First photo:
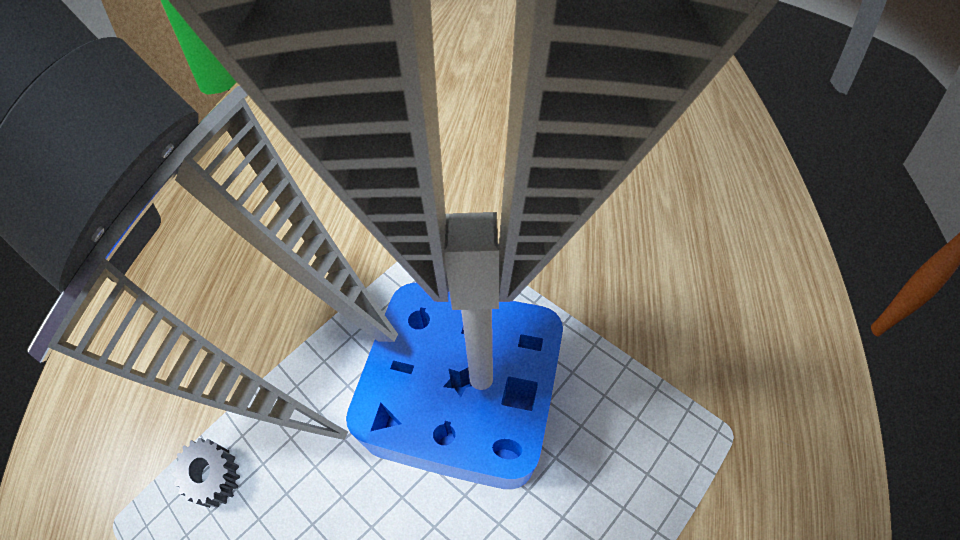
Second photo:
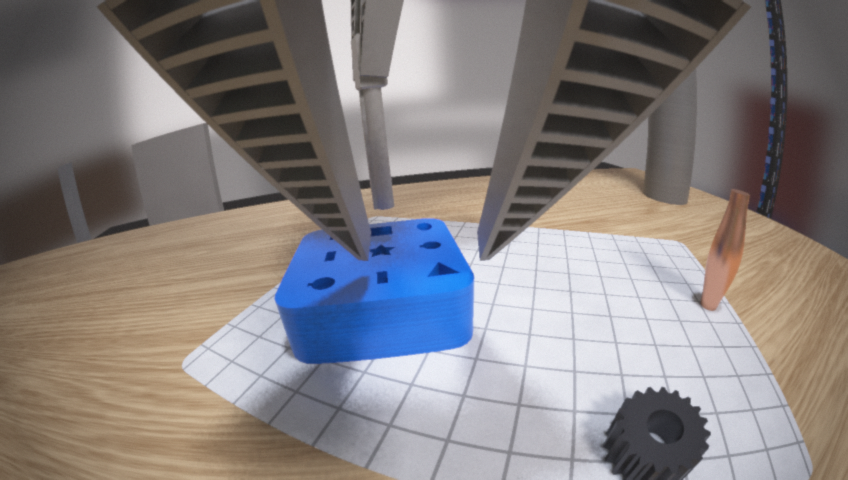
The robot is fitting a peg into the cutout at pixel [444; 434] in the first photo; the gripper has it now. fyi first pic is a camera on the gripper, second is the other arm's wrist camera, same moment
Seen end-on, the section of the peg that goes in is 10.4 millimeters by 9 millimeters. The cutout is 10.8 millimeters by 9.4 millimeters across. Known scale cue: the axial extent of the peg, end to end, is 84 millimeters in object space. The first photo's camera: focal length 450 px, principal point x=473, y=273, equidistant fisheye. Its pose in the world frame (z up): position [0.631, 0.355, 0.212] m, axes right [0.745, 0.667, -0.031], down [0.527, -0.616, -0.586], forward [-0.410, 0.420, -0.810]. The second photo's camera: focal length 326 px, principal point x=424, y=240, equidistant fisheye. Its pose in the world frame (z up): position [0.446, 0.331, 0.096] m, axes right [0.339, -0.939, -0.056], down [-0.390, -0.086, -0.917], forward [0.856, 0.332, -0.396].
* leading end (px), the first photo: x=481, y=379
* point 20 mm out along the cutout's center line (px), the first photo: x=439, y=420
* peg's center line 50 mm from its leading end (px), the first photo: x=476, y=309
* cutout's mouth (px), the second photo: x=431, y=245
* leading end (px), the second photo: x=385, y=206
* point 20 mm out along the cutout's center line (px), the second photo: x=429, y=206
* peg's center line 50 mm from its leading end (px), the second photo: x=373, y=106
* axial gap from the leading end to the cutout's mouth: 18.6 mm
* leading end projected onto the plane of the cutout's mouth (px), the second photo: x=389, y=240
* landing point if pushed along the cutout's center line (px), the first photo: x=482, y=395
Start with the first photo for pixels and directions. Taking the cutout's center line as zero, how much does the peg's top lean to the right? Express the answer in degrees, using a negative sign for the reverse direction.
0
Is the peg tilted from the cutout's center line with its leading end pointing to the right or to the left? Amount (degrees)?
0 deg
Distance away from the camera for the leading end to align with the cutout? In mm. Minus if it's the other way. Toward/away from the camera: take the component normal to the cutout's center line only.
-14.5
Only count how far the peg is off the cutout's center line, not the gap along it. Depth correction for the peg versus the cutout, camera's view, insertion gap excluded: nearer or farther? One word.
nearer
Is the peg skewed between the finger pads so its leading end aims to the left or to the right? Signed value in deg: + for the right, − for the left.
3
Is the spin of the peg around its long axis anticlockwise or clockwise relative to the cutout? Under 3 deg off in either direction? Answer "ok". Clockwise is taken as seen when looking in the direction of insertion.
anticlockwise
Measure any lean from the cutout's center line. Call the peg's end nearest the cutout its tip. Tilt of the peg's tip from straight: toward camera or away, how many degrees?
Toward, 2°
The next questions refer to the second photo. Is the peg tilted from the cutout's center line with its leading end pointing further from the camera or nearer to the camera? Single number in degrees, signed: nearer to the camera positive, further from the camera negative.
-1
